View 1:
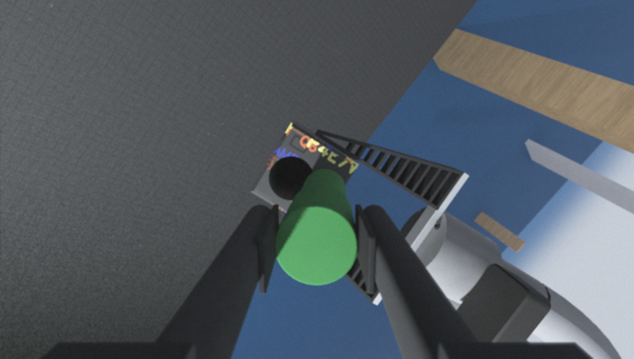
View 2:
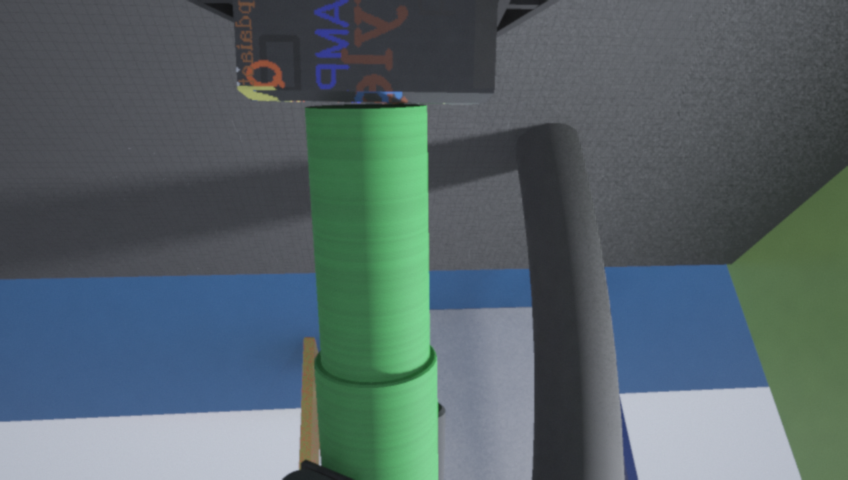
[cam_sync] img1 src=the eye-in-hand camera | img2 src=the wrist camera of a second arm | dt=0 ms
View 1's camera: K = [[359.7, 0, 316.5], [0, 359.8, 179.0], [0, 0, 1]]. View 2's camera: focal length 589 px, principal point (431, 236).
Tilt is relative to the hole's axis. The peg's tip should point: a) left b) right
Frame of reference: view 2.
b
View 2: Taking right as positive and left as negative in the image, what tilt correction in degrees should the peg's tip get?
2°
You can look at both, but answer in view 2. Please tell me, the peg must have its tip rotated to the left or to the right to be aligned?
To the right.
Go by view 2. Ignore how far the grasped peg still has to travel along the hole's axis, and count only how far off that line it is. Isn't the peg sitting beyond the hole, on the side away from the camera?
No
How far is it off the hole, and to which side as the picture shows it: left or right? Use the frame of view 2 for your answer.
6.7 mm to the left
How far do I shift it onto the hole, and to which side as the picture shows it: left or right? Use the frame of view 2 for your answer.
6.7 mm to the right
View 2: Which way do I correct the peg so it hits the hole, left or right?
right
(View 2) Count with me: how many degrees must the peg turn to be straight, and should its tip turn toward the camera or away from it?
2 degrees, away from the camera.
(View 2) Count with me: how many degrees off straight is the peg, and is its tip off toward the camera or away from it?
2 degrees, toward the camera.
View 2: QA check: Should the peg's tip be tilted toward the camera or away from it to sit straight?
The tip should be tilted 2° away from the camera.
